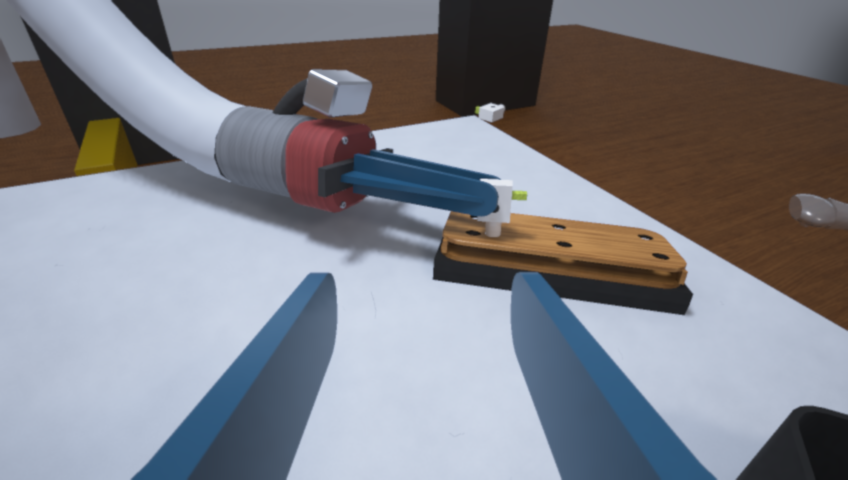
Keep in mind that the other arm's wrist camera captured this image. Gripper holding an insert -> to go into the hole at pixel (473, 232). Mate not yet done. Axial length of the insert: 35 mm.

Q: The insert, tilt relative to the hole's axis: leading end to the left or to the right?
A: Right
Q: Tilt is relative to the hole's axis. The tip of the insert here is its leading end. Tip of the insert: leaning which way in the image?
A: Right
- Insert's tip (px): [492, 234]
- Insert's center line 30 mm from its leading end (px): [495, 190]
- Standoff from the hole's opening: 1.2 mm
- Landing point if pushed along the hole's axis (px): [492, 236]
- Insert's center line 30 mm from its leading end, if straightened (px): [498, 190]
